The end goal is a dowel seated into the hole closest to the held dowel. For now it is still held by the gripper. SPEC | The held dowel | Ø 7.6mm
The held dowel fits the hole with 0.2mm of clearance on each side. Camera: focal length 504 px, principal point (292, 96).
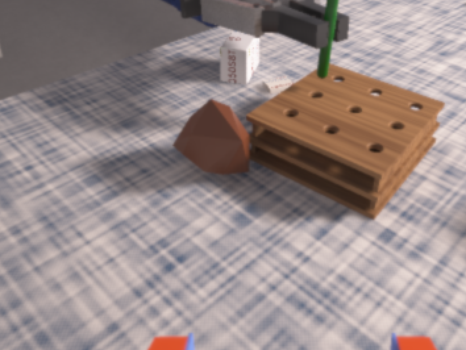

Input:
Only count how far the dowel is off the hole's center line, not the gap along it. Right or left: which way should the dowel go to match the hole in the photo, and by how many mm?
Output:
Left, 2.6 mm

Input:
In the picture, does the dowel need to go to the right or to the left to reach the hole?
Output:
It needs to go to the left.

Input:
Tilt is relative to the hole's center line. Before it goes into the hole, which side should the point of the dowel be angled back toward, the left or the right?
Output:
It should be angled back toward the right.

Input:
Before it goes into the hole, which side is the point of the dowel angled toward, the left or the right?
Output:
It's angled toward the left.

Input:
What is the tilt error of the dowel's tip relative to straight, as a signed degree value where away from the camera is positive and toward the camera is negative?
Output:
-3°

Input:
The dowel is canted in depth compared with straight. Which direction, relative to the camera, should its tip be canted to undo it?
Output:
Away from the camera

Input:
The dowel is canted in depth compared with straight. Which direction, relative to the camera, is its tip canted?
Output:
Toward the camera

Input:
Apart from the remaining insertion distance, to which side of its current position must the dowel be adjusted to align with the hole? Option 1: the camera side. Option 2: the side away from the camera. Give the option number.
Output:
1
